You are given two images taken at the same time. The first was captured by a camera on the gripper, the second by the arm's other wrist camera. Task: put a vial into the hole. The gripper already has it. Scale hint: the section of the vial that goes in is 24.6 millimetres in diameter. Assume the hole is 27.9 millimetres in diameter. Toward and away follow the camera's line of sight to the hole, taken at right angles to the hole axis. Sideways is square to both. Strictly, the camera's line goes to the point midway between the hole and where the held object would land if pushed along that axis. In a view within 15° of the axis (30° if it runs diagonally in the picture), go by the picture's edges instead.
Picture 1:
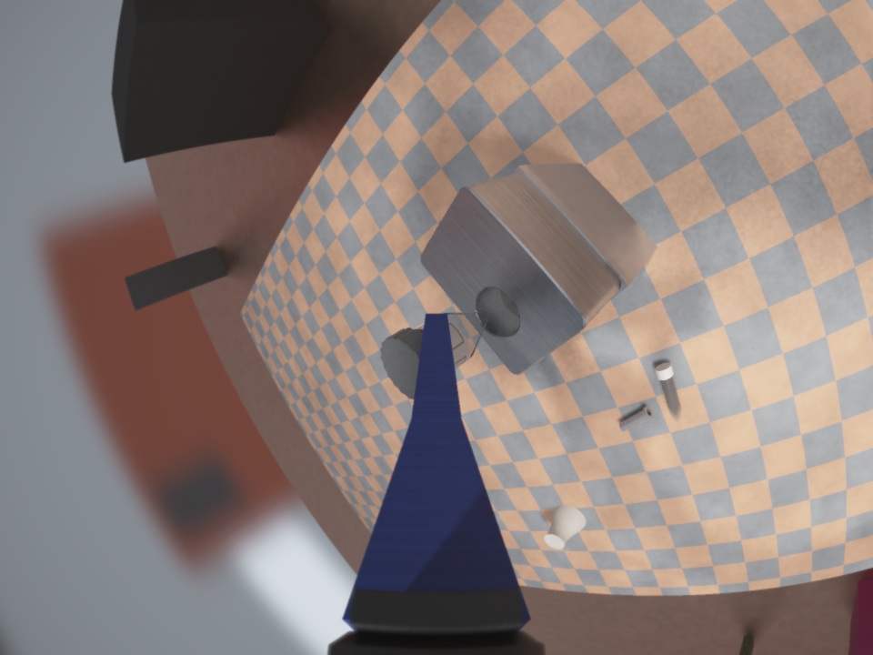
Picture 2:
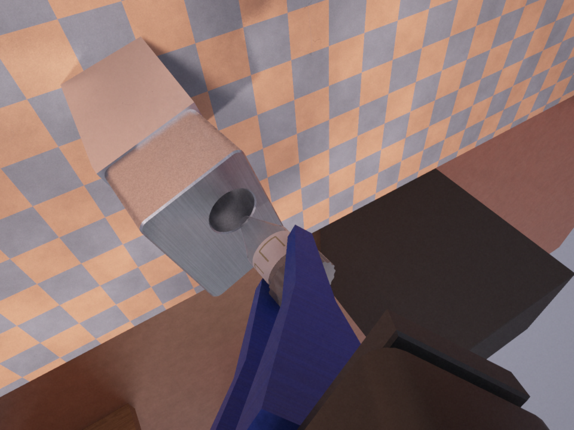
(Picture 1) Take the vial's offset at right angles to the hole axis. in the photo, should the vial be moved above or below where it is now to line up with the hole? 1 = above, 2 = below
2
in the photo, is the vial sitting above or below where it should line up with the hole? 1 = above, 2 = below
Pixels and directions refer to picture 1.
1
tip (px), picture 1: (483, 317)
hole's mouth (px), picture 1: (496, 313)
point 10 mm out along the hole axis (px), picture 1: (484, 321)
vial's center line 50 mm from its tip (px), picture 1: (411, 365)
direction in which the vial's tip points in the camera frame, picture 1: [0.68, -0.42, 0.60]
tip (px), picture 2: (244, 220)
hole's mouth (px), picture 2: (233, 211)
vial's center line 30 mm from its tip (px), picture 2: (277, 255)
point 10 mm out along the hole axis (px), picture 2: (243, 222)
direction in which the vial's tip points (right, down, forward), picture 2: [-0.60, -0.55, 0.58]
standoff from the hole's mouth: 7.8 mm
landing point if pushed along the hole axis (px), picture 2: (236, 212)
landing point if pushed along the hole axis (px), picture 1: (492, 311)
